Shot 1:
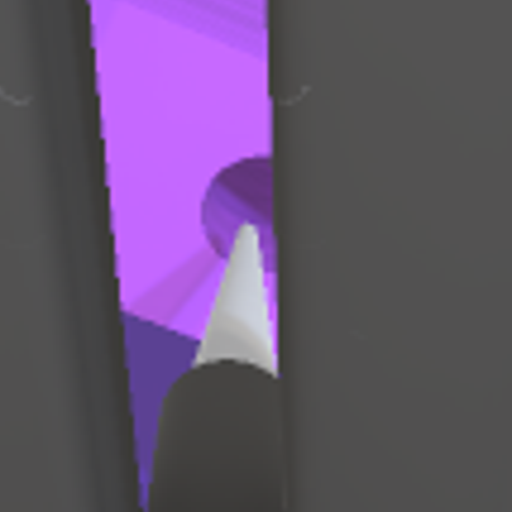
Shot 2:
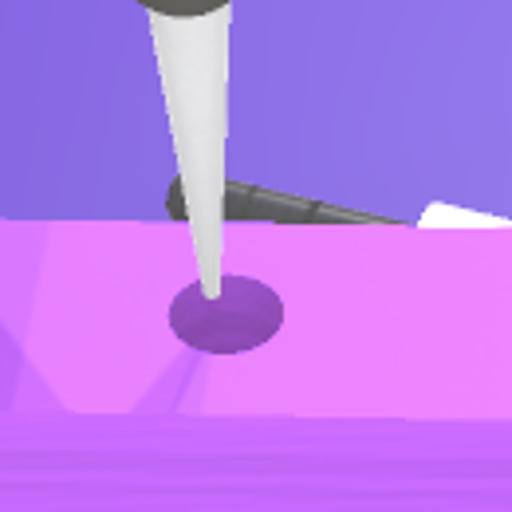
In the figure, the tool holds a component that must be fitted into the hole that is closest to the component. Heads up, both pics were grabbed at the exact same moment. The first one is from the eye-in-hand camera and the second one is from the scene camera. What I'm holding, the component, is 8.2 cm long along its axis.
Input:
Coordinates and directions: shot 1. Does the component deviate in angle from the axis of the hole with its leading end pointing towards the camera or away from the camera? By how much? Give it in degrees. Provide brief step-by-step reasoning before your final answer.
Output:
Leading end at (247, 232)
30 mm back along its center line: (232, 402)
If it were straight, that would be at (232, 430)
The difference has a component of 27.0 px towards the camera
At about 12.37 px/mm, that's 27.0 / 12.37 = 2.2 mm
Its rear end leans asin(2.2 / 30) = 4° that way, so its leading end points away from the camera
Answer: away, 4°

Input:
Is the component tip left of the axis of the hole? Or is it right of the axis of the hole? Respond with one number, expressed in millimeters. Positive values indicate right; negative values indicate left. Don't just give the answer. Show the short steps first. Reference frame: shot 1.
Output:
Leading end at (247, 232), hole at (263, 215)
Gap along the axis ≈ 2.9 mm
Pushed straight in, it lands at (249, 215)
Its miss has a component of 14.8 px left
Scale that way ≈ 12.36 px/mm
Offset = 14.8 / 12.36 = 1.2 mm
Answer: -1.2
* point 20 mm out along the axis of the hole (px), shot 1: (255, 339)
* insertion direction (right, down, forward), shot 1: [0.00, -0.66, 0.75]
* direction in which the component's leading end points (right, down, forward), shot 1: [0.00, -0.60, 0.80]
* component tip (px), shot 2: (212, 293)
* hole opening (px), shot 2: (226, 314)
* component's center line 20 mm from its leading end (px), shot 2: (197, 110)
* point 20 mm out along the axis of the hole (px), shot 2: (217, 142)
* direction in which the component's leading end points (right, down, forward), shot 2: [0.05, 0.81, 0.59]
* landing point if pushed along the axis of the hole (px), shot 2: (213, 317)

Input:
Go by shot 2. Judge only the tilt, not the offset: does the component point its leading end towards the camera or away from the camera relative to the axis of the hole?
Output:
towards

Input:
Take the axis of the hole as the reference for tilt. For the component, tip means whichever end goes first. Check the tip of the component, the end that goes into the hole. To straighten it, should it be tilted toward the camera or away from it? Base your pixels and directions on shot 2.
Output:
Away from it
